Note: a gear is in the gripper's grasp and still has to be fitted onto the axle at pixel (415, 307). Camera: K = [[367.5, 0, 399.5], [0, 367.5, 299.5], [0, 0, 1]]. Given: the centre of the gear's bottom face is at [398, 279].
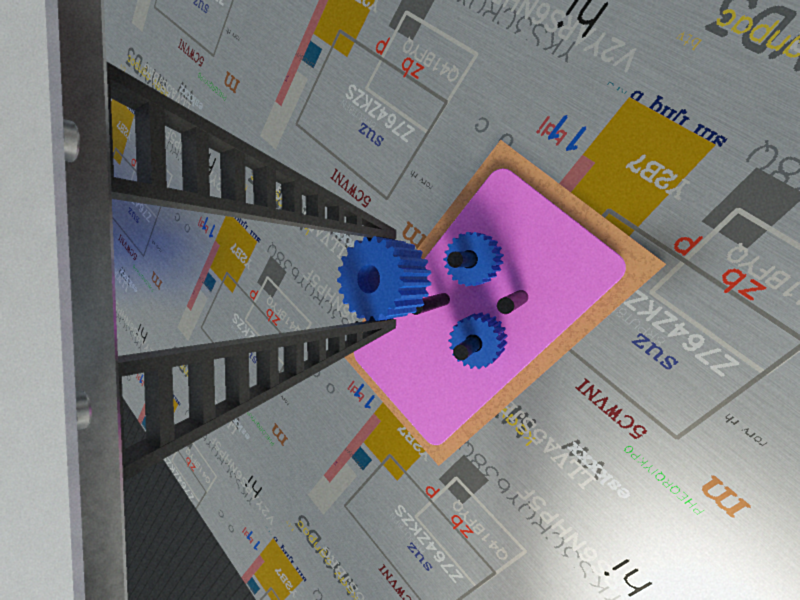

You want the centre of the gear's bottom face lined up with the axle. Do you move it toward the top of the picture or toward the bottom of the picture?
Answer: Down
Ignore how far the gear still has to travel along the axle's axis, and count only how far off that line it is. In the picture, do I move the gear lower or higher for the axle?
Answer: Move it lower in the picture.
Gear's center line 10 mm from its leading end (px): [381, 279]
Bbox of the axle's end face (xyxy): [408, 299, 422, 314]
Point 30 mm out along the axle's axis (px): [383, 316]
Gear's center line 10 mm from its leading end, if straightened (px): [384, 280]
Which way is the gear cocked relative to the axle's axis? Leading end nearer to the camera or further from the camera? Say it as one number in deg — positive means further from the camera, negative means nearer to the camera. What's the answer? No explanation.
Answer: -5
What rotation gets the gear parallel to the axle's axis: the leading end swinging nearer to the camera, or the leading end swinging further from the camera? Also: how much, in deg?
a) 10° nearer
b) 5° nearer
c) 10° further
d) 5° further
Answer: d
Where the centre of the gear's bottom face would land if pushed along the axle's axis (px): [441, 274]
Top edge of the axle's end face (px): [413, 299]
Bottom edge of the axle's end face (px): [417, 314]
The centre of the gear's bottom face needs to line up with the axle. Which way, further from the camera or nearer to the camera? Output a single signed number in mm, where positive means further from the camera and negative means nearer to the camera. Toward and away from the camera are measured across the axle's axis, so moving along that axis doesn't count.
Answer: 16.1
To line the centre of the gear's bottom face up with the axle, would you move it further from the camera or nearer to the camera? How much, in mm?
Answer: 16.1 mm further
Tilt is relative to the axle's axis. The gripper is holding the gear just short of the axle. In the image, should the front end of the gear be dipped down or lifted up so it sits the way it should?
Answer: up
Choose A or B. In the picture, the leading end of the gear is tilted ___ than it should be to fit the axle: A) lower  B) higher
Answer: A
